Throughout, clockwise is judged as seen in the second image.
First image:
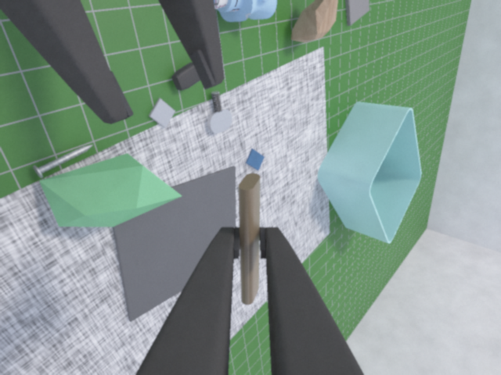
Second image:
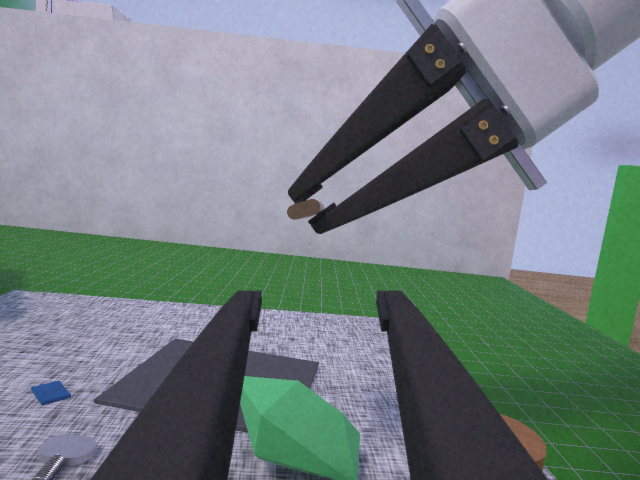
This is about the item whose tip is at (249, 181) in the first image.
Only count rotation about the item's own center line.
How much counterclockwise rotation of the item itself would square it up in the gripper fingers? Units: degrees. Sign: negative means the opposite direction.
19
